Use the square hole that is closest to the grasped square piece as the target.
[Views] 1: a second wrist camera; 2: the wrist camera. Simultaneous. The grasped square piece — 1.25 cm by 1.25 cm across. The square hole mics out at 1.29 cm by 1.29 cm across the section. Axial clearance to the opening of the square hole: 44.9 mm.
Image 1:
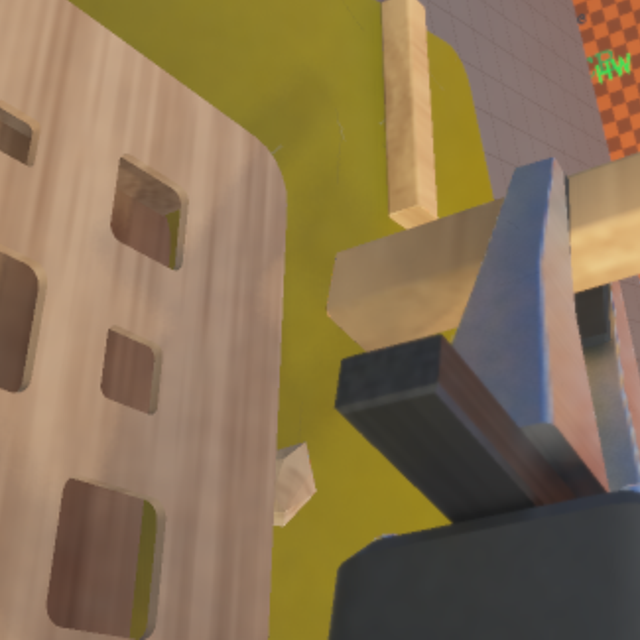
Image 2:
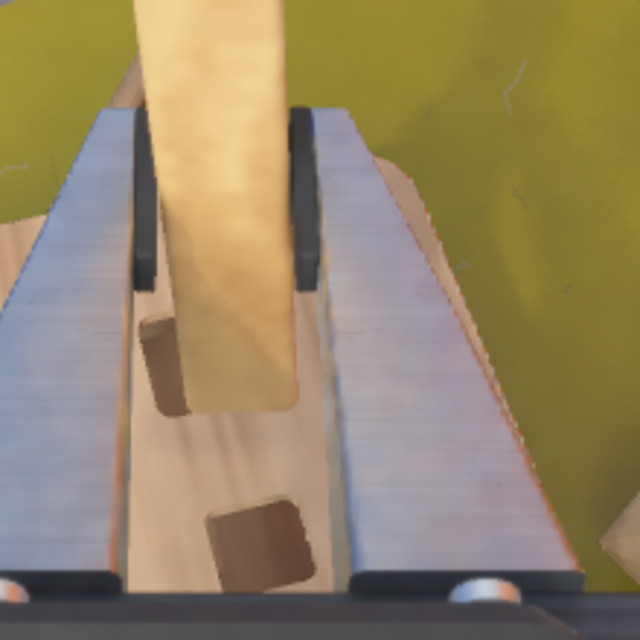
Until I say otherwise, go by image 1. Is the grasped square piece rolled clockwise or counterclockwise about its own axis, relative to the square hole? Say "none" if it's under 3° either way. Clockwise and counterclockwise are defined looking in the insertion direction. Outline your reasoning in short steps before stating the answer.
Across its tip, its midline runs from x=347, y=336 to x=357, y=271
Matched to the square hole, that would run from x=352, y=340 to x=352, y=267
So it's rolled about 13° clockwise
Answer: Clockwise

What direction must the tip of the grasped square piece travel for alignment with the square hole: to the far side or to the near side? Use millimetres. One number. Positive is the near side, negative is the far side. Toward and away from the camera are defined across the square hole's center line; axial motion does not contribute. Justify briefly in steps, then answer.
Image 1: tip at x=352, y=302, square hole at x=132, y=370
Image 2: tip at x=241, y=366, square hole at x=260, y=544
Let g be the gap along the axis, d the offset away from image 1's camera, and s the offset downward in image 1
s ≈ 0.3 mm
In image 1 it looks 32.9 mm out along the axis: 0.75 g + 0.66 d = 32.9
In image 2 it looks -0.5 mm across the axis (right is positive): 0.76 d + 0.65 s = -0.5
Solving: g = 44.7 mm, d = -0.9 mm
Answer: -0.9

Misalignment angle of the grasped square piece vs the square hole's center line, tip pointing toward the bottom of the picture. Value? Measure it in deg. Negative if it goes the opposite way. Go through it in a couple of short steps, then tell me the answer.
Tip at x=352, y=302
30 mm back along its center line: x=525, y=249
If it were straight, that would be at x=525, y=249
The difference has a component of 0.0 px toward the bottom of the picture
At about 6.89 px/mm, that's 0.0 / 6.89 = 0.0 mm
Its back end leans asin(0.0 / 30) = 0° that way
Answer: 0

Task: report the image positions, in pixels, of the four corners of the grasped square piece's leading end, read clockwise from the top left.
x=335, y=248, x=379, y=292, x=369, y=357, x=323, y=314

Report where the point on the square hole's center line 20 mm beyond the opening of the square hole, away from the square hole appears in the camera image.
x=227, y=340

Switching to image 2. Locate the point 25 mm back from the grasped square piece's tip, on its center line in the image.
x=230, y=232

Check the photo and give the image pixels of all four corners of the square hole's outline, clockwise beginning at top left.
x=201, y=512, x=294, y=490, x=320, y=577, x=224, y=601

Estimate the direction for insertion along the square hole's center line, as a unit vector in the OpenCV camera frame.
[0.07, 0.68, 0.73]

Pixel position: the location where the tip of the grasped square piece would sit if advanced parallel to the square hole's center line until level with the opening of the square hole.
x=256, y=550

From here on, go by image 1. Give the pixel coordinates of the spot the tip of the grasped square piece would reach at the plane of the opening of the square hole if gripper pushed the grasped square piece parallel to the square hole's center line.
x=129, y=372

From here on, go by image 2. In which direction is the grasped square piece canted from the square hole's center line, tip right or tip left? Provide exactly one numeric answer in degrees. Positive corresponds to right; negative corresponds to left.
0
